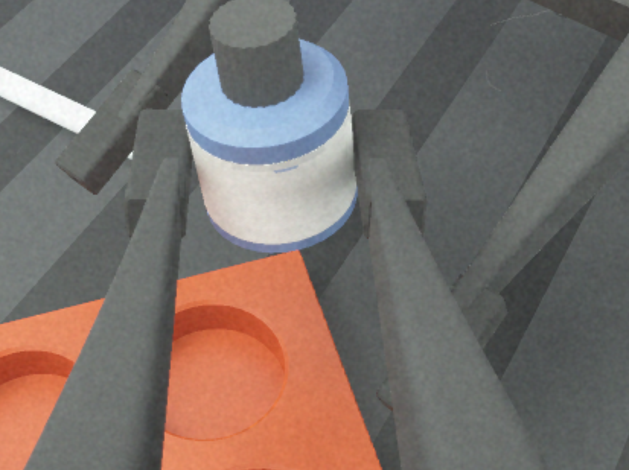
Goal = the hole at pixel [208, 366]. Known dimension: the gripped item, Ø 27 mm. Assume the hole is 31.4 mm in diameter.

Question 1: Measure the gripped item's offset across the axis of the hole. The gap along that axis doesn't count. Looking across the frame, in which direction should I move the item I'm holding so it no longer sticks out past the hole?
To the left.

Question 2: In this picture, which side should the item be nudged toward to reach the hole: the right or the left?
It should be nudged toward the left.

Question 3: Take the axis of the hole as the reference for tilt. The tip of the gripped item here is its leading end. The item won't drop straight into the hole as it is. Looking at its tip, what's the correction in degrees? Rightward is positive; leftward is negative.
-4°

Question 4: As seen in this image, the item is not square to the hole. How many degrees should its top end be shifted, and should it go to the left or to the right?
4 degrees, to the right

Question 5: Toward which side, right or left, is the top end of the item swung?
left

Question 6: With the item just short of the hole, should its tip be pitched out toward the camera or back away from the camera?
Back away from the camera

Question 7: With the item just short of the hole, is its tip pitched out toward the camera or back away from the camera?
Out toward the camera

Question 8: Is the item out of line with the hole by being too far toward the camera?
No

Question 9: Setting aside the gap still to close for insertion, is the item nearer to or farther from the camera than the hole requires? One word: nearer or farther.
farther

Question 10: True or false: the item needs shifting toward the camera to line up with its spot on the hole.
True
